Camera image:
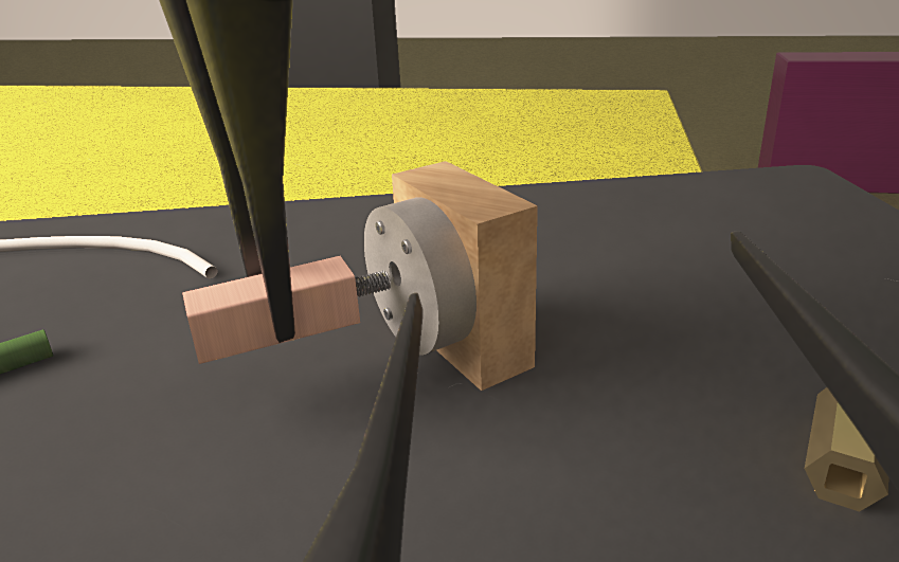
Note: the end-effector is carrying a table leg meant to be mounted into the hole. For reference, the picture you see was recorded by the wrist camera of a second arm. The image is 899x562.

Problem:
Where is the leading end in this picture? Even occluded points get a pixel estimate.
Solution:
(387, 279)
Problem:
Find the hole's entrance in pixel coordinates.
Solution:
(394, 273)
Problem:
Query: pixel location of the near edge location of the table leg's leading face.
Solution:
(389, 278)
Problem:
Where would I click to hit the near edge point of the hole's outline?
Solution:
(399, 272)
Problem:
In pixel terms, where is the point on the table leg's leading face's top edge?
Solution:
(385, 270)
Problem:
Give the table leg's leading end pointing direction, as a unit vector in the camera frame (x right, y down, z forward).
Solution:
[0.91, -0.21, 0.36]
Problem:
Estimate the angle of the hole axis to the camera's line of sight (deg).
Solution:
67.3
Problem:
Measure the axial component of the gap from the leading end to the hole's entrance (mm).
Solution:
2.3
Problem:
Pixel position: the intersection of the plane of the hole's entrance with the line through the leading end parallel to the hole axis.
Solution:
(392, 277)
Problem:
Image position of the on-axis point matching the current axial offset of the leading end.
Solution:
(389, 275)
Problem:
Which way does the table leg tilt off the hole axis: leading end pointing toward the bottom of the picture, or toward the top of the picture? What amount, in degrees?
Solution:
4.0° down
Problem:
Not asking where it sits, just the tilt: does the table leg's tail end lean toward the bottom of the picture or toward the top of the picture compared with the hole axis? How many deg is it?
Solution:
4.0° up
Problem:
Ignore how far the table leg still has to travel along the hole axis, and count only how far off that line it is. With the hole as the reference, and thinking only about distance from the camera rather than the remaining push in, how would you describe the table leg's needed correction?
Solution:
Closer to the camera
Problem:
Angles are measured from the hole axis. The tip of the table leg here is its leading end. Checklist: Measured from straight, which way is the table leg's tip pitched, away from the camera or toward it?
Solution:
The tip is pitched 7.3° toward the camera.
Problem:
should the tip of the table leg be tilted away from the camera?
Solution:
yes
